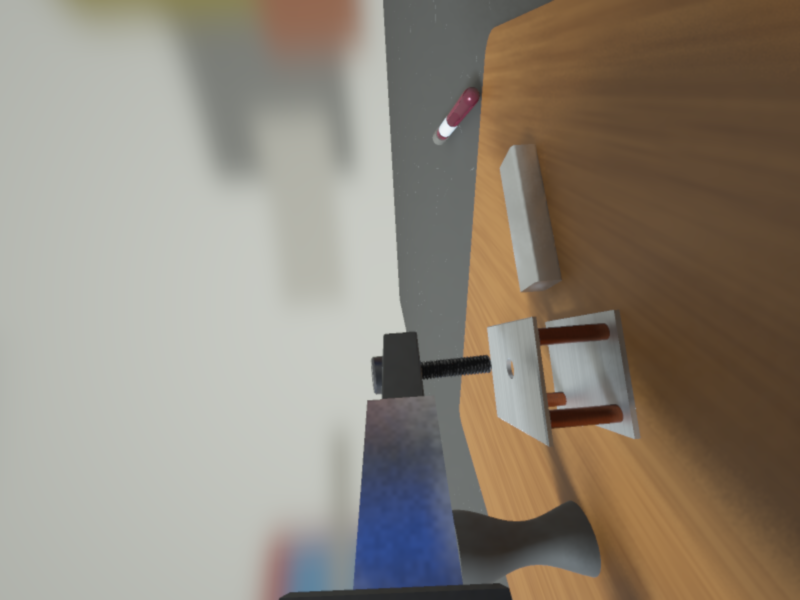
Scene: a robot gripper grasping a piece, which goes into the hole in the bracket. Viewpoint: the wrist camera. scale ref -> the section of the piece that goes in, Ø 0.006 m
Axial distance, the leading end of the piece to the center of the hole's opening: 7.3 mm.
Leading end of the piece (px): [488, 363]
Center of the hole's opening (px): [510, 368]
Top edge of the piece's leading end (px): [486, 354]
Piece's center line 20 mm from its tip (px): [426, 370]
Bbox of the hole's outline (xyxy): [506, 358, 514, 378]
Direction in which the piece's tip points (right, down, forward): [0.99, -0.08, 0.12]
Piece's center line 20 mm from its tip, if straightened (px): [425, 369]
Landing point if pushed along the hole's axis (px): [511, 361]

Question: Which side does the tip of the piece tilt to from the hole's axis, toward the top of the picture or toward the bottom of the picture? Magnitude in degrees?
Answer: 1.1 degrees up

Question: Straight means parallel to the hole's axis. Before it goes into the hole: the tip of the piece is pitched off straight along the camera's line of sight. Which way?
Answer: Away from the lens

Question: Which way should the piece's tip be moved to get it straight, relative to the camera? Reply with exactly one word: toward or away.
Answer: toward

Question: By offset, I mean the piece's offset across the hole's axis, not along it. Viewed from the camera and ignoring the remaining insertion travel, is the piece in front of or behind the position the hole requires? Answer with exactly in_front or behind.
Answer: in_front

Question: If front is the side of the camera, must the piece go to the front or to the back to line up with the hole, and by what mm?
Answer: To the back, 2 mm.
